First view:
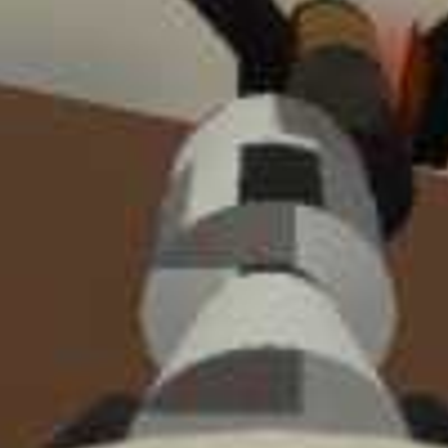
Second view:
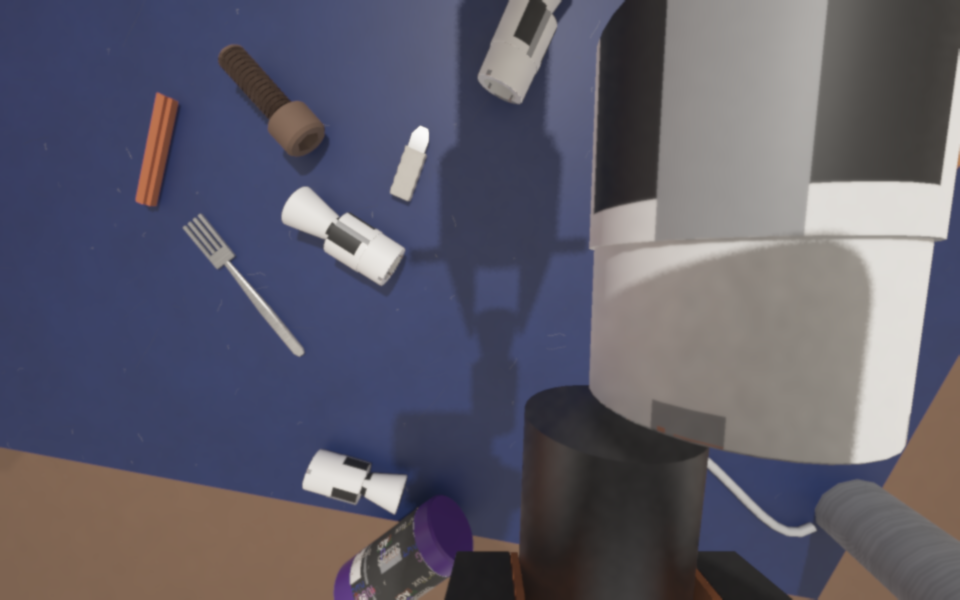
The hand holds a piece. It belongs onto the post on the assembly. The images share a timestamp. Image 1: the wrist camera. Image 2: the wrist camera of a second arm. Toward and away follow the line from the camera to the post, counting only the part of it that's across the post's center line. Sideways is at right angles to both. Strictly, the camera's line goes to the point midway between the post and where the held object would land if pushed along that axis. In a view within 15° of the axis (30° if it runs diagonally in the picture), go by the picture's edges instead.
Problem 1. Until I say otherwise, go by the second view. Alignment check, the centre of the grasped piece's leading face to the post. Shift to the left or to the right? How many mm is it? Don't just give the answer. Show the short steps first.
Leading end at (716, 398), post at (609, 415)
Gap along the axis ≈ 2.6 mm
Pushed straight on, it lands at (714, 417)
Its miss has a component of 104.7 px to the right
Scale that way ≈ 8.65 px/mm
Offset = 104.7 / 8.65 = 12.1 mm
Answer: left, 12.1 mm
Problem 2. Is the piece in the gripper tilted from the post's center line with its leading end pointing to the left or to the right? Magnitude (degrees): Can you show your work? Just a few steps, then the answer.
Leading end at (716, 398)
30 mm back along its center line: (734, 161)
If it were straight, that would be at (742, 159)
The difference has a component of 7.9 px to the left
At about 10.14 px/mm, that's 7.9 / 10.14 = 0.8 mm
Its rear end leans asin(0.8 / 30) = 2° that way, so its leading end points to the right
Answer: right, 2°
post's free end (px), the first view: (349, 192)
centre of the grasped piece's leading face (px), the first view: (268, 185)
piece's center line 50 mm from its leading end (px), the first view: (268, 336)
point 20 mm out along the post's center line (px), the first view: (356, 239)
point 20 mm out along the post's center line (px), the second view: (620, 263)
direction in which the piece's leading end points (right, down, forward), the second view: [0.00, 0.99, 0.11]
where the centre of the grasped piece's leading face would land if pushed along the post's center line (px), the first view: (268, 180)
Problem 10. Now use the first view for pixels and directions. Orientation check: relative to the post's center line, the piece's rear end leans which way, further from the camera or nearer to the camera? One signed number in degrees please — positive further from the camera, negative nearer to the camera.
2
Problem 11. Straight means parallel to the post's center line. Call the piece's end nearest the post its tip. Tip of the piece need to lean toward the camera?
No
